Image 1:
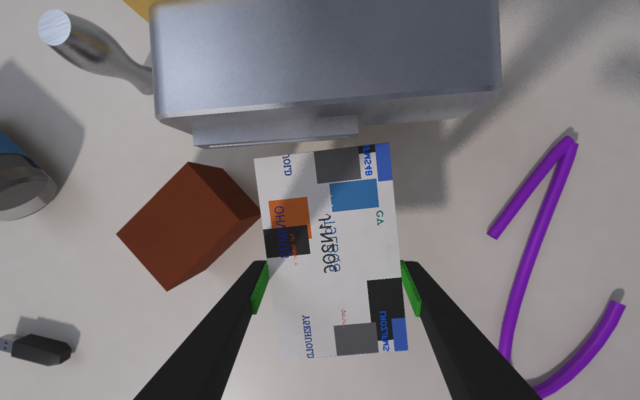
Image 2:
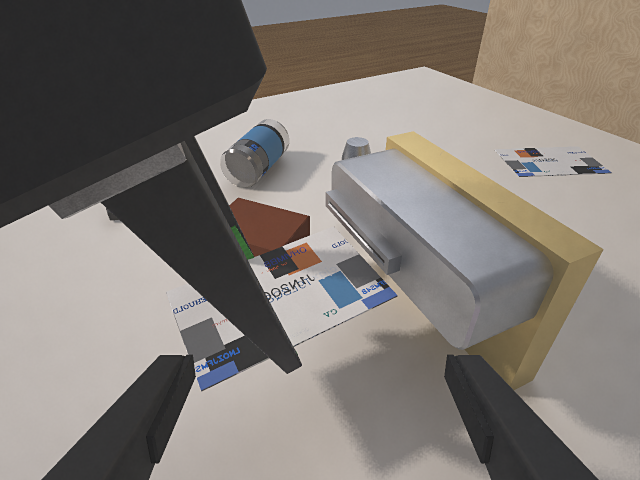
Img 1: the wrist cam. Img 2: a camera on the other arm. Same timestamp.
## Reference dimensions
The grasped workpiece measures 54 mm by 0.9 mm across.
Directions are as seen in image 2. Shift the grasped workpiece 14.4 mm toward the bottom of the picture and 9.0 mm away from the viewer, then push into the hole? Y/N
No. That move goes the wrong way. Swing the grasped workpiece's back end 5° toward the top of the picture, pivoting on its tip. Turn it 2° anticlockwise, as seen from its back end. Move the grasped workpiece 14.4 mm toward the top of the picture and 9.0 mm away from the viewer. Then guide it straight in.
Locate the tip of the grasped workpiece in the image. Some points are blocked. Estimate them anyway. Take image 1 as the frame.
[320, 150]
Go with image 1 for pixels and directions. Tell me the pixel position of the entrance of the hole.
[276, 141]
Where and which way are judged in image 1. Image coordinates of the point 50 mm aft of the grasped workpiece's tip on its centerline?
[334, 272]
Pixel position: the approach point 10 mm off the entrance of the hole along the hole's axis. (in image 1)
[278, 167]
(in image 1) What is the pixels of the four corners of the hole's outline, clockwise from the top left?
[209, 146], [346, 136], [346, 137], [211, 147]
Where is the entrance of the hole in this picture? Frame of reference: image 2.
[353, 229]
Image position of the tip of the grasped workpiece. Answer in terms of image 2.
[362, 258]
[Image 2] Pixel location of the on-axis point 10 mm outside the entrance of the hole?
[335, 234]
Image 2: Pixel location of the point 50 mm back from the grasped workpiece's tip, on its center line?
[264, 300]
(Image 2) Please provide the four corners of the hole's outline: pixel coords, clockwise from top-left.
[329, 201], [382, 260], [382, 263], [329, 204]
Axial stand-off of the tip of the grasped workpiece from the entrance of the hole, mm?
3.8 mm
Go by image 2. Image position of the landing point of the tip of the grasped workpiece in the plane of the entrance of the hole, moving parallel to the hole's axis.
[369, 255]
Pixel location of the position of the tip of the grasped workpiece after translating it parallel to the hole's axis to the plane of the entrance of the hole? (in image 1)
[319, 140]
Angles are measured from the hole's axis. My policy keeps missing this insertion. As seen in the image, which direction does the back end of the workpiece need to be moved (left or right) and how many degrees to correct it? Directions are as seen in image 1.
Left, 4 degrees
